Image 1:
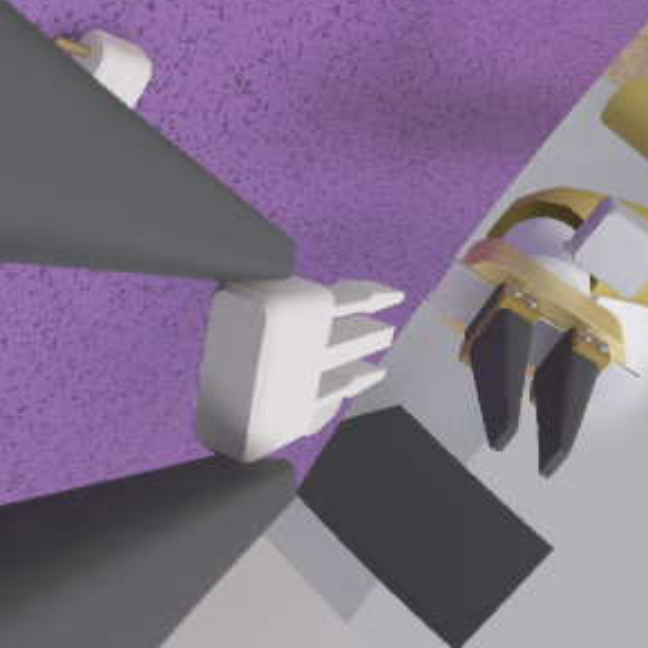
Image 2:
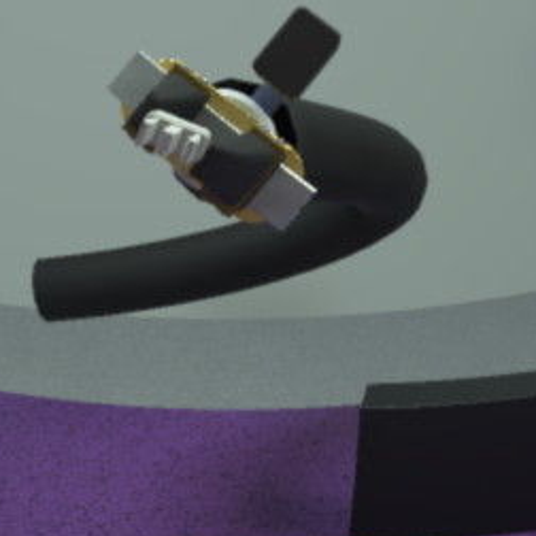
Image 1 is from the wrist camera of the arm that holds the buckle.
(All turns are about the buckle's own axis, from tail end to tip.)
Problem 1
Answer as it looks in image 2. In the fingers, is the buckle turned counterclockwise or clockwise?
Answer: Counterclockwise

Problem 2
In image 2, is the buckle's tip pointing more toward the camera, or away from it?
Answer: Toward
